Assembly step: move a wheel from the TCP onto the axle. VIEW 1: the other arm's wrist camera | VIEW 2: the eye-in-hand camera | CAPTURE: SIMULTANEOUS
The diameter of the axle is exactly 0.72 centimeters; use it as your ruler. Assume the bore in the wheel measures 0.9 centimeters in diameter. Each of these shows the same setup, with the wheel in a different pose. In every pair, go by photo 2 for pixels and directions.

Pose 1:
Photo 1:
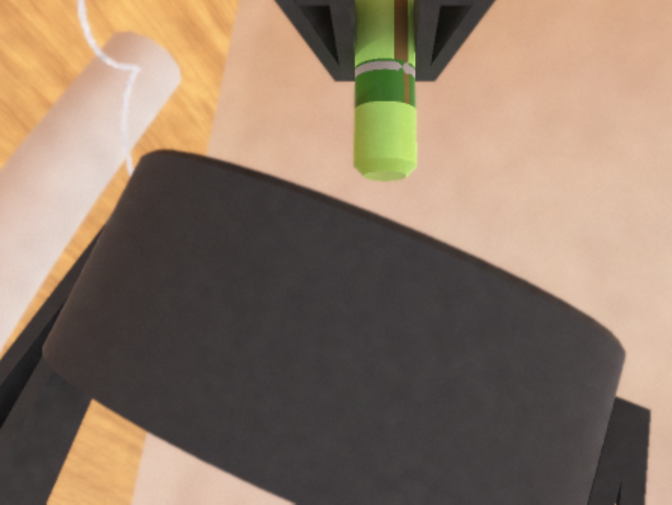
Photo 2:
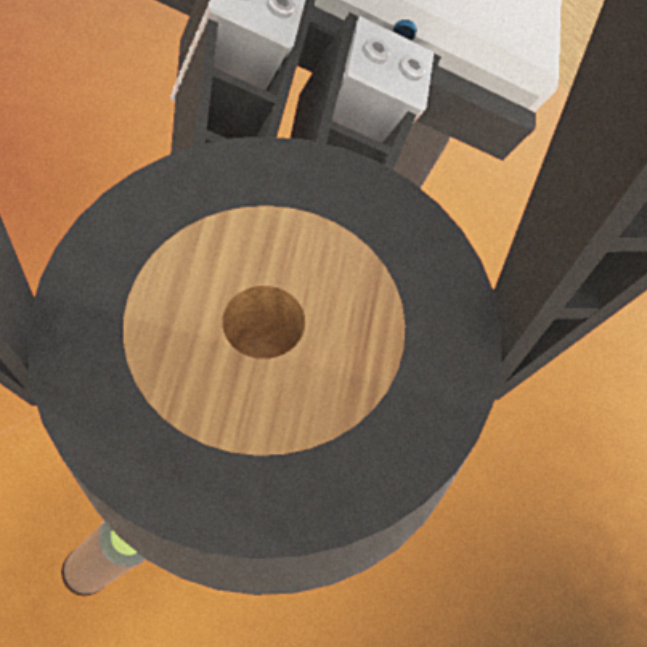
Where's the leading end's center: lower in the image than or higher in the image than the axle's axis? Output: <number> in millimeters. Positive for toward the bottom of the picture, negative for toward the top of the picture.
-5
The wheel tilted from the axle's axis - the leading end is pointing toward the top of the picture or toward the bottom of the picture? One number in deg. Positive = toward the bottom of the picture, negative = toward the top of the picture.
3
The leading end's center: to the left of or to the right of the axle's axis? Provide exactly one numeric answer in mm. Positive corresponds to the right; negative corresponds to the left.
0
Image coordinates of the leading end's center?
[264, 392]
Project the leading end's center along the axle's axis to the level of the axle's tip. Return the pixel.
[240, 414]
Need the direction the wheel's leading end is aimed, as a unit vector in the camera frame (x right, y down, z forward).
[0.01, 0.45, 0.89]

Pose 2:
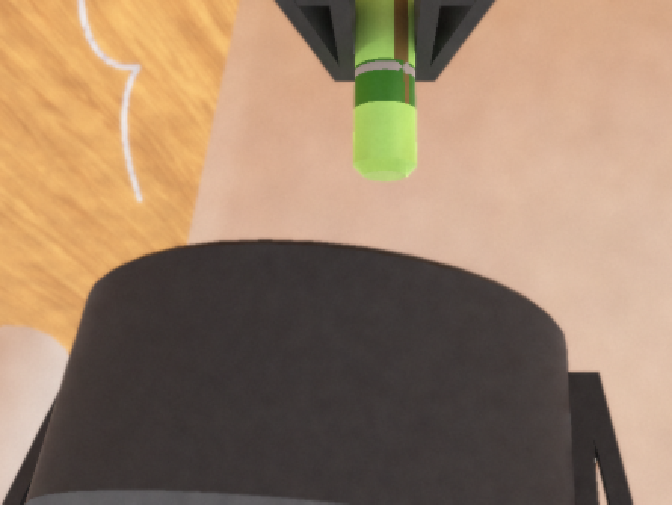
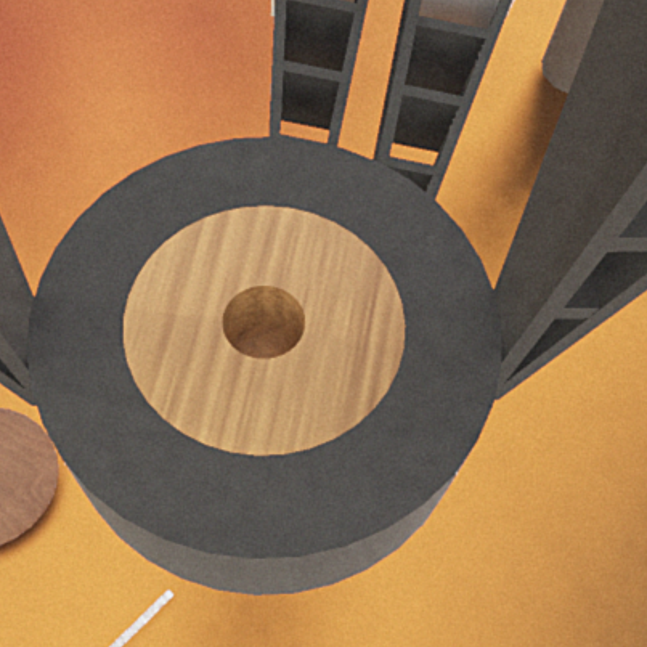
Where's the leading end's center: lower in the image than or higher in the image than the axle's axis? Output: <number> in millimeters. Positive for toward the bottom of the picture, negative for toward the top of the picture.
3
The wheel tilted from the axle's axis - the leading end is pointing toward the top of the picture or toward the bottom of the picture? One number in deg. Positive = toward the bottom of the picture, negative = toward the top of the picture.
15
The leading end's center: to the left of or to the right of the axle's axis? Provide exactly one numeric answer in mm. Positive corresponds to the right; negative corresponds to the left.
-7
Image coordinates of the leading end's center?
[264, 392]
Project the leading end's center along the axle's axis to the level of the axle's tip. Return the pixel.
[263, 409]
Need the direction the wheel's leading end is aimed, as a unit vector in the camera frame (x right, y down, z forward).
[0.01, 0.45, 0.89]

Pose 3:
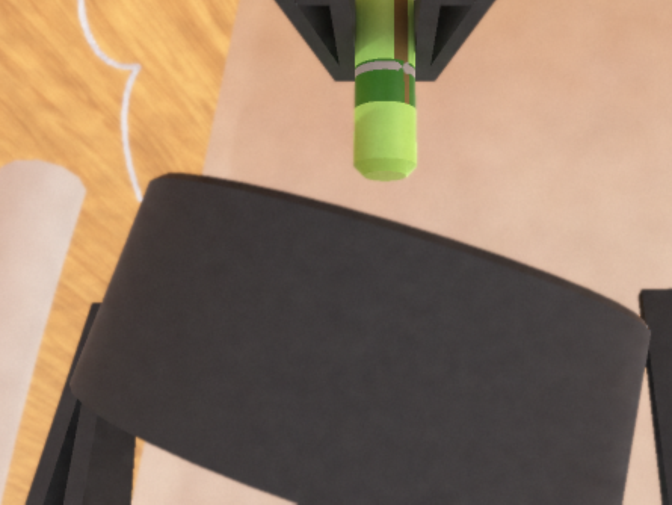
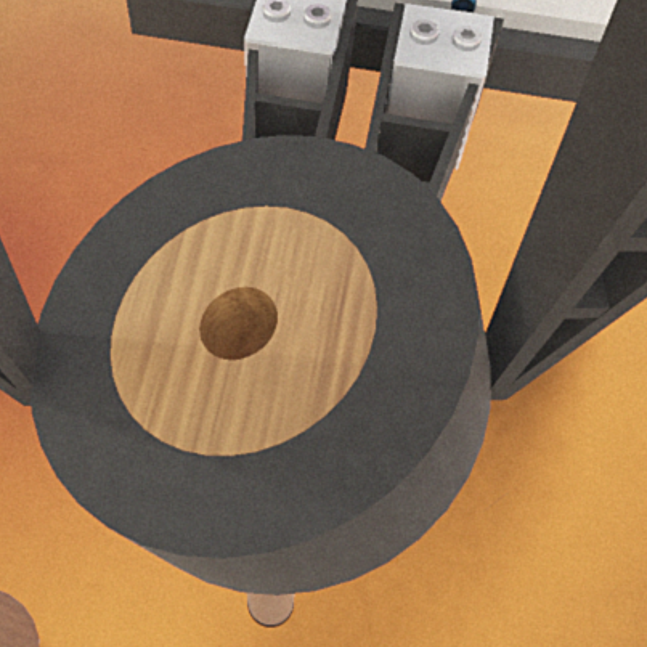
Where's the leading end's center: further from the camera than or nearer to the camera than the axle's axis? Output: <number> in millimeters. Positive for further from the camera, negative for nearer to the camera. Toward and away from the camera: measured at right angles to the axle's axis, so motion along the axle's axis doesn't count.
4
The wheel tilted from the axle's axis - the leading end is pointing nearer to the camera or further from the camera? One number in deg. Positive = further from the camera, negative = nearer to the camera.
0
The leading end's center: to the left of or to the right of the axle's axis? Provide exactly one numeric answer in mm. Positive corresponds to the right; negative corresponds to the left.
2
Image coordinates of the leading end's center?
[285, 392]
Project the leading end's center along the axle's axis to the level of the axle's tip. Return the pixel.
[284, 419]
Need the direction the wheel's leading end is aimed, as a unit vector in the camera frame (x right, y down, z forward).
[0.30, 0.44, 0.85]

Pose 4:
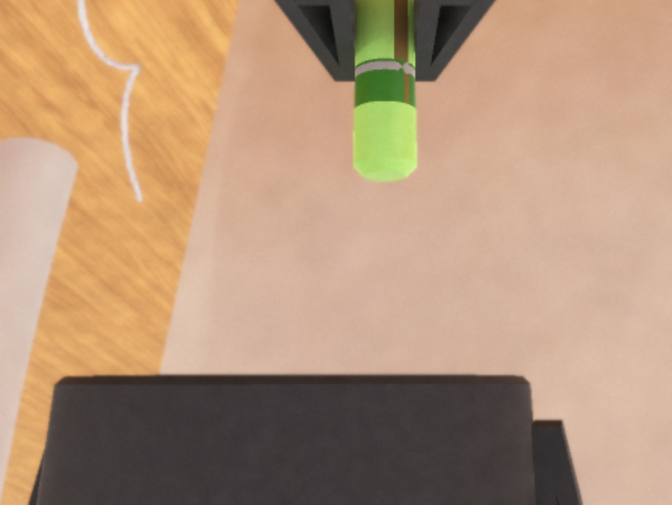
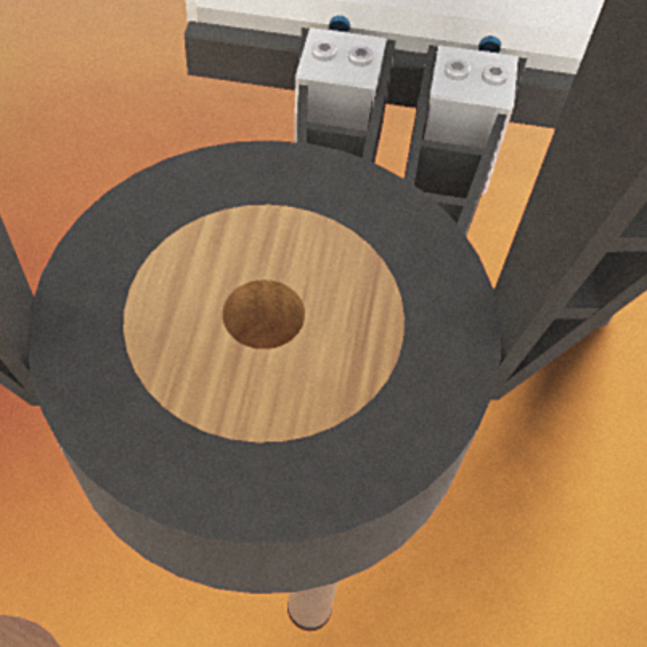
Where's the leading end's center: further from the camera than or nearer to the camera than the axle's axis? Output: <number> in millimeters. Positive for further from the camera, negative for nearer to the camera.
-7
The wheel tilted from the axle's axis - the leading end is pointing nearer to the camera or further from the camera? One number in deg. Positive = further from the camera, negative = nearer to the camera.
0
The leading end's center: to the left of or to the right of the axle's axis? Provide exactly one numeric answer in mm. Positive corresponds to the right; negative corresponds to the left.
-11
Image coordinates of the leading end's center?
[264, 395]
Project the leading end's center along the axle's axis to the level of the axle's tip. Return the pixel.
[265, 458]
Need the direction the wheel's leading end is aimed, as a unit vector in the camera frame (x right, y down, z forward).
[0.01, 0.51, 0.86]
